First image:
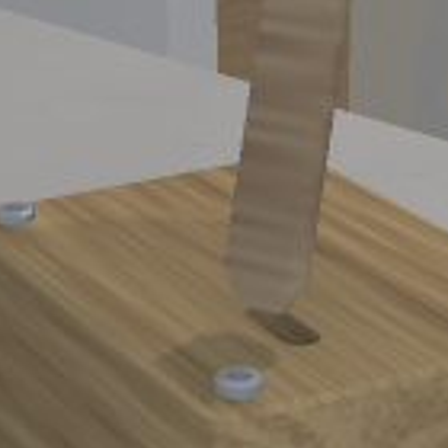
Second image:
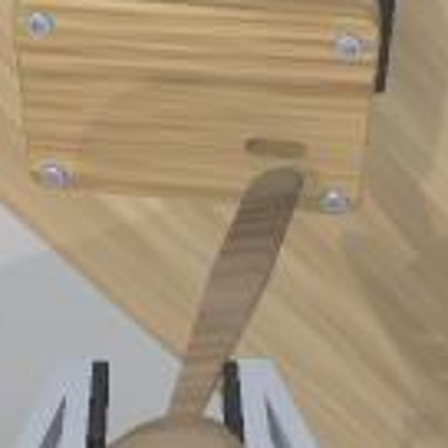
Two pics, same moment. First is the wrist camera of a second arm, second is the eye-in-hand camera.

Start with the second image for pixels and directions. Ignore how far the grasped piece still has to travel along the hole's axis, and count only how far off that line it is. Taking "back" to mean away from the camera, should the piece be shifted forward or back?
forward

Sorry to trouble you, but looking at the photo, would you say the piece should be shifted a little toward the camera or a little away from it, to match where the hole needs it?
toward

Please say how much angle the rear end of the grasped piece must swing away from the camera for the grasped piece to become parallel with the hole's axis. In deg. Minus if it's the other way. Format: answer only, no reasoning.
15

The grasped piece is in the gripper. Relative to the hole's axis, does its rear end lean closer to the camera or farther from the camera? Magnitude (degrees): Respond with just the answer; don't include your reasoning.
closer, 15 degrees

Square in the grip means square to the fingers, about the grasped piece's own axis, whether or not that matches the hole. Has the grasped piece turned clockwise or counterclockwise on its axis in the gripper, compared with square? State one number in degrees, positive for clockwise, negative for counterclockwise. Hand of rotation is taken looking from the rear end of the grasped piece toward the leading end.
-18

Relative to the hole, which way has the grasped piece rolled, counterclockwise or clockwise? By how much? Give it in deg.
counterclockwise, 20 degrees

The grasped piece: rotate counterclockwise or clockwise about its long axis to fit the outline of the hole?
clockwise

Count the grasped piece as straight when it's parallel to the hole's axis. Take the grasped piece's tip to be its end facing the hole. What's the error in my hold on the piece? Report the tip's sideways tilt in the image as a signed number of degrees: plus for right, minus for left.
8°

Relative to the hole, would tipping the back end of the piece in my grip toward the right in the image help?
Yes

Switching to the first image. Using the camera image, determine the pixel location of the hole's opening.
(282, 325)

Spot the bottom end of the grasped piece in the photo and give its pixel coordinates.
(260, 308)

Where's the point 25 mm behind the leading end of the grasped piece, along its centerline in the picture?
(295, 74)

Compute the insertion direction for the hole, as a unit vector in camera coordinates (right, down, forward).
[0.03, 0.95, 0.31]

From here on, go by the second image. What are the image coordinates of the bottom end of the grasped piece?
(280, 172)

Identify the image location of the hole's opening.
(276, 148)

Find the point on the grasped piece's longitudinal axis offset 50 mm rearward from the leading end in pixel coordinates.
(220, 324)

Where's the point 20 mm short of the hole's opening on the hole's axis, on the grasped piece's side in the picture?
(269, 224)

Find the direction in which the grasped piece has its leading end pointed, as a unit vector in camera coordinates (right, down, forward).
[0.28, -0.32, 0.91]

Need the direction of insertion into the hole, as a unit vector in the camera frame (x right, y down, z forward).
[0.14, -0.57, 0.81]

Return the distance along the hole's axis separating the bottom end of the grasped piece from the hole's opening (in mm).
3.1 mm

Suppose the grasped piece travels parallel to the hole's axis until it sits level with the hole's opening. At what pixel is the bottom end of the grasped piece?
(281, 161)

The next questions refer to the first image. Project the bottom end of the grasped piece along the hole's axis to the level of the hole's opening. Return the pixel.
(260, 335)

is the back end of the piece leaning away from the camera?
yes
